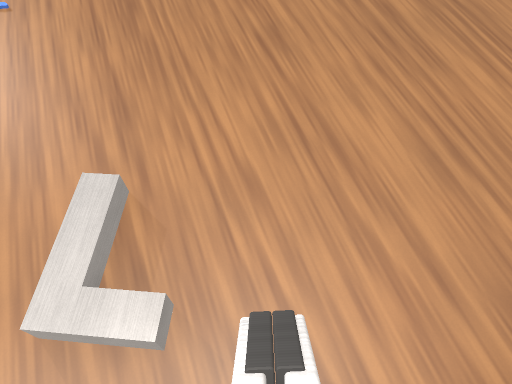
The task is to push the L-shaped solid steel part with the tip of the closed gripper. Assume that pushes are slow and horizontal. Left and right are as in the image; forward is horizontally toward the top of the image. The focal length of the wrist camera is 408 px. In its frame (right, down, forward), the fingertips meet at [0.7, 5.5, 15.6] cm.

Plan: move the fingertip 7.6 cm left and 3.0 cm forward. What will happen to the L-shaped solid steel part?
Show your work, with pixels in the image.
The push goes from [273, 336] to [94, 266].
In the image, it goes mostly left.
The center of mass is at [94, 271]. Projected to the push's height, it's at [91, 268].
The push's line passes through the center of mass.
Pushing left, through the center of mass, slides it with almost no turn.
Answer: It slides along with almost no turn.

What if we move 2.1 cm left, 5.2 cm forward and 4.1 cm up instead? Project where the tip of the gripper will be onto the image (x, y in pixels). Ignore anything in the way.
[210, 165]

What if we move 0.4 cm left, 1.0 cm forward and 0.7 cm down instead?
[263, 316]

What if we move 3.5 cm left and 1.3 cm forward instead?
[185, 303]
